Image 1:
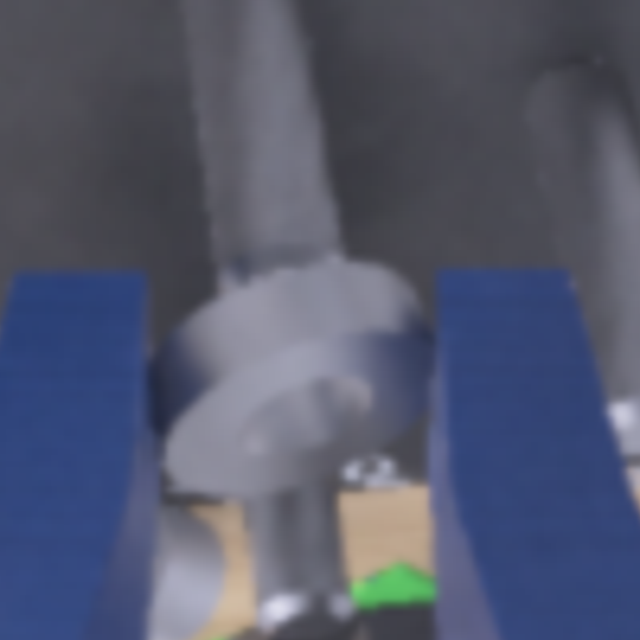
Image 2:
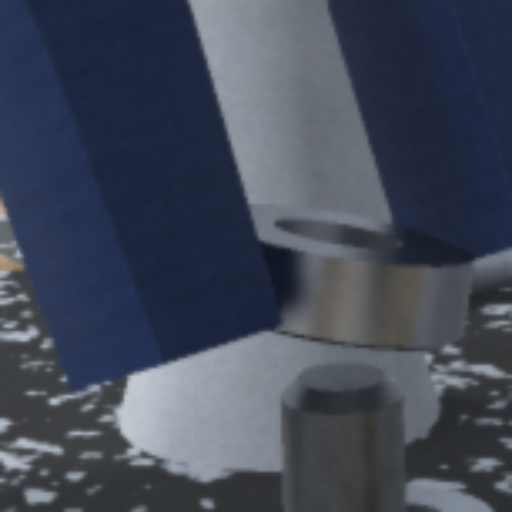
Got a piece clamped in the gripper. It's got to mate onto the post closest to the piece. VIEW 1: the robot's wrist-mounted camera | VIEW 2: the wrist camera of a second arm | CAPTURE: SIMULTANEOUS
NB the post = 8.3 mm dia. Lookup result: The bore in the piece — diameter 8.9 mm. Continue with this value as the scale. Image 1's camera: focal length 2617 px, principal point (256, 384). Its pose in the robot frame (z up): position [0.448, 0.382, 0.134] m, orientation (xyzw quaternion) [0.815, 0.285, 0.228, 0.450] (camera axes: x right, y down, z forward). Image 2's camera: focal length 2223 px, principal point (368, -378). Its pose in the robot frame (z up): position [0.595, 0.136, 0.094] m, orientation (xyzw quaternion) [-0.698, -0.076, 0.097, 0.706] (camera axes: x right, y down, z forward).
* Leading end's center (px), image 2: (325, 314)
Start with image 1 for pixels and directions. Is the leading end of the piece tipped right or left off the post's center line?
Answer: Left
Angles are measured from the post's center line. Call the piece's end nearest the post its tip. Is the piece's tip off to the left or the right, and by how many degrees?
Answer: The left, 12.2°
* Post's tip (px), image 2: (341, 376)
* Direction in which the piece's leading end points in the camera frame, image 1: [-0.32, -0.82, 0.46]
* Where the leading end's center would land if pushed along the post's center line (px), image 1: (270, 291)
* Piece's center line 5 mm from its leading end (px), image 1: (303, 411)
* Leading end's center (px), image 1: (278, 346)
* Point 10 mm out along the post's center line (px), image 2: (337, 228)
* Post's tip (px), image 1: (284, 293)
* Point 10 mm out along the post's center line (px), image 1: (303, 426)
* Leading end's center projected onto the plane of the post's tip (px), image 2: (326, 377)
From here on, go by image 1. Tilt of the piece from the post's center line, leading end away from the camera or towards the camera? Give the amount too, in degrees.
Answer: Towards, 1.3 deg
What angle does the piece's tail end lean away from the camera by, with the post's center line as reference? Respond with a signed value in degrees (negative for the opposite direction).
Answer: 1.3
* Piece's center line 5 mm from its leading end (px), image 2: (337, 239)
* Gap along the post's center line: 4.2 mm
